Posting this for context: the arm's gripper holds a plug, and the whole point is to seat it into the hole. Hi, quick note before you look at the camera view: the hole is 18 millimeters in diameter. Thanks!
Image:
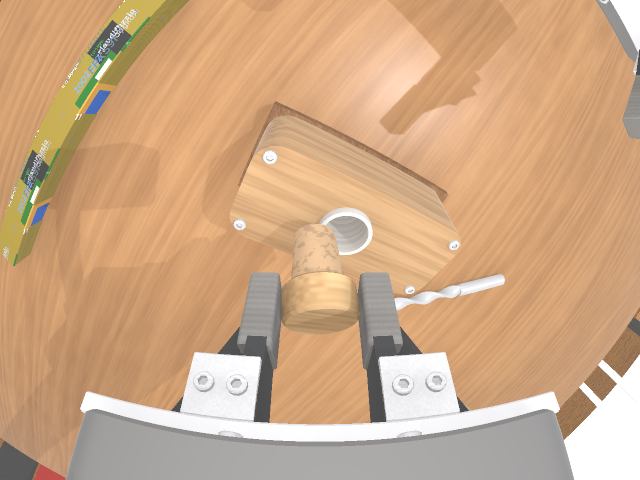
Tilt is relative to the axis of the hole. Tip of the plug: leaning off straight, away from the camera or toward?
Toward
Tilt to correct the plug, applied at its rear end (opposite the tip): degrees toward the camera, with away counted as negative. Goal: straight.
15°
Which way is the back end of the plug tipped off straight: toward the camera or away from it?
The back end is tipped away from the camera.
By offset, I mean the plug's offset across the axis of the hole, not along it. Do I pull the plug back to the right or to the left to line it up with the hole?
right
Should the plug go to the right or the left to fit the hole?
It should go to the right.
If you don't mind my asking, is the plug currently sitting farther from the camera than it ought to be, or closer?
closer
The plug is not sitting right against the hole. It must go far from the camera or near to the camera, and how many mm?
Far from the camera, by 3 mm.
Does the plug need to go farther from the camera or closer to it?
Farther from the camera, by 3 mm.
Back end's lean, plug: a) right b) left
a
